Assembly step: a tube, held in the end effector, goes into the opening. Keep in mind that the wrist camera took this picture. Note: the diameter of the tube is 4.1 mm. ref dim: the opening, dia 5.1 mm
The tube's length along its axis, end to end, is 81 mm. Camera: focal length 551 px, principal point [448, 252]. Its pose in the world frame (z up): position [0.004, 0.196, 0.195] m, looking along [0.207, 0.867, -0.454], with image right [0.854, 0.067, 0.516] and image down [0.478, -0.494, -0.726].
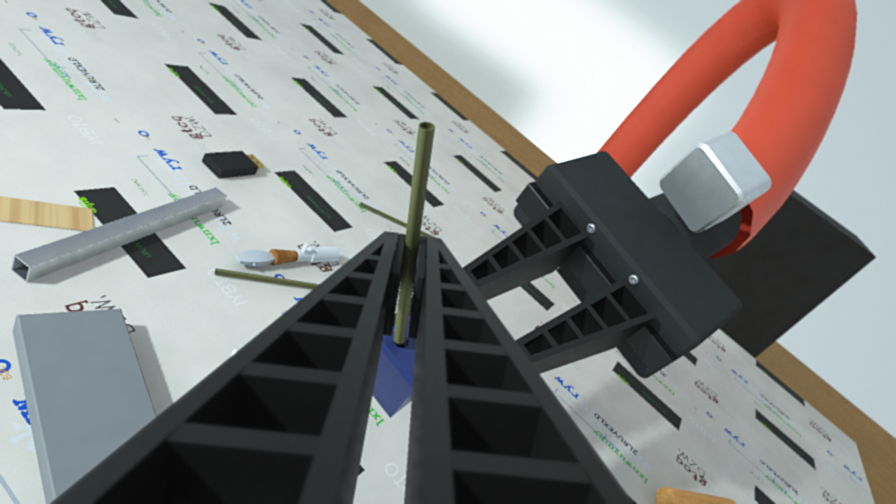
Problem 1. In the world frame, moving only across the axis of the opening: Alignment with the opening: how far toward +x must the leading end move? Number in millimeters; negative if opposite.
+1.1
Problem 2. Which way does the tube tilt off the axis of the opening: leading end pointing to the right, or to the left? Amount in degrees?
right, 11°
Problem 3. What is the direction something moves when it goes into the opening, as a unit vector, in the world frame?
[0.13, 0.39, -0.91]
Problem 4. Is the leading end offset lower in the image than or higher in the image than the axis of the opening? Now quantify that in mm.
lower, 0.4 mm
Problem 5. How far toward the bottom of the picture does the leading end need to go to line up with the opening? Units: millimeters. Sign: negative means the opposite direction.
-0.4
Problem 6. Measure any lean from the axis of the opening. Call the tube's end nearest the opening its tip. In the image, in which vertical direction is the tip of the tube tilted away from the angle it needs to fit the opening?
Down
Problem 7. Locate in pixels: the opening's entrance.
[401, 341]
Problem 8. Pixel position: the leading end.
[399, 339]
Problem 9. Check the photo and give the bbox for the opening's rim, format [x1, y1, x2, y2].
[394, 334, 408, 348]
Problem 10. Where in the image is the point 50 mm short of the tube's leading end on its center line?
[414, 225]
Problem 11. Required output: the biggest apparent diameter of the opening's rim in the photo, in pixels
15 px
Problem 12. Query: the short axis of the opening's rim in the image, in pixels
13 px
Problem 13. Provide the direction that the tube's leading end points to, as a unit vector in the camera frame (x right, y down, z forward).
[-0.14, 0.74, 0.66]
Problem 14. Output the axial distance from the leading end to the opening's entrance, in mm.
2.4 mm
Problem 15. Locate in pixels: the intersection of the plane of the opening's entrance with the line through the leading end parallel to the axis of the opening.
[397, 341]
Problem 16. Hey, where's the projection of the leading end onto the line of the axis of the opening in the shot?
[403, 338]
